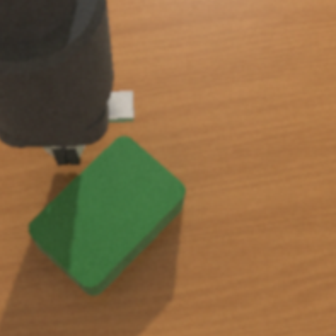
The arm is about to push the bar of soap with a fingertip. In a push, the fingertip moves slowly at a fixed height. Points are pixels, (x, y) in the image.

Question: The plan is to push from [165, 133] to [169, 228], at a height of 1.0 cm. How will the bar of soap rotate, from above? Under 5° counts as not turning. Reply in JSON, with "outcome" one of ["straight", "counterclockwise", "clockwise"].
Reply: {"outcome": "clockwise"}
